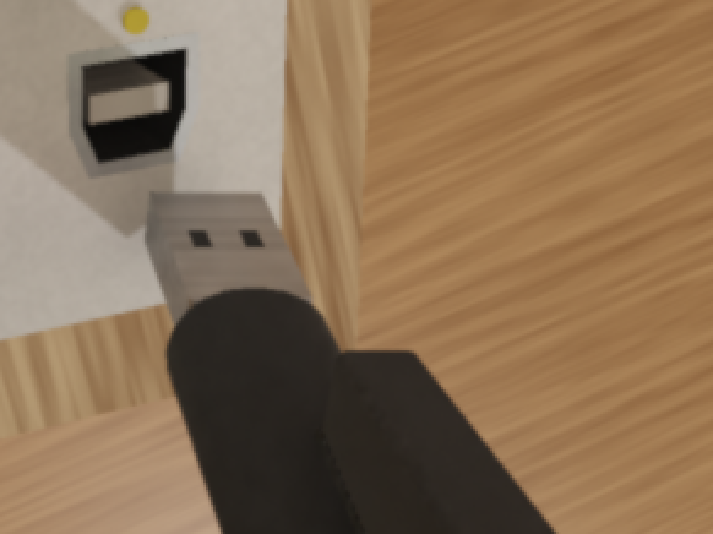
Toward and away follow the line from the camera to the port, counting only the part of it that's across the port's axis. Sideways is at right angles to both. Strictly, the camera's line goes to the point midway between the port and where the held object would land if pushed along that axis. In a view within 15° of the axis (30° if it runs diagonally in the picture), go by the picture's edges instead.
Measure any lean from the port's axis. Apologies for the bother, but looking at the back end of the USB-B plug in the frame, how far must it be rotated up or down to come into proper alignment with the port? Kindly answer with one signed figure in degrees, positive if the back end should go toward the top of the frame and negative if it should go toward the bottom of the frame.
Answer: +19°

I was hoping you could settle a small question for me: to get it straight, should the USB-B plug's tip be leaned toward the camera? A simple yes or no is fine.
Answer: Yes

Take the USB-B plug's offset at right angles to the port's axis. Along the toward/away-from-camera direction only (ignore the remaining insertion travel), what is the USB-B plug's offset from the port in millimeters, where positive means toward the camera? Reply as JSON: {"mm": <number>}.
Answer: {"mm": -8.9}

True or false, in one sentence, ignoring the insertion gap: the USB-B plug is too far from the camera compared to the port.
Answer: True, it is too far from the camera.

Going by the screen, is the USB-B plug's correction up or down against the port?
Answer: The correction is up on the screen.

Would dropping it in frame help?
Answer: No
